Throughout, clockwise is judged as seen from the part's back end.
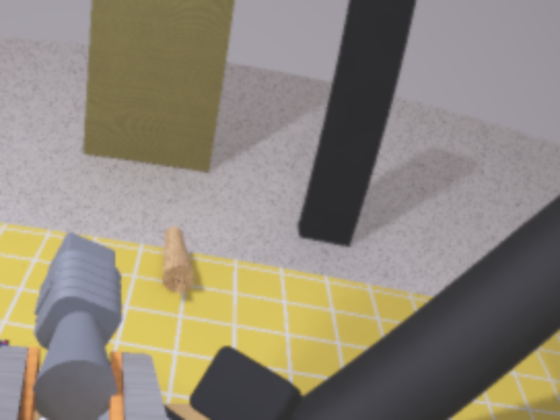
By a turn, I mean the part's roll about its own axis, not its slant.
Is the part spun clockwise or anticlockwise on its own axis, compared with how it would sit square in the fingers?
clockwise
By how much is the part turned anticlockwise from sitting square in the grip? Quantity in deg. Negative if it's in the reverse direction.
-23
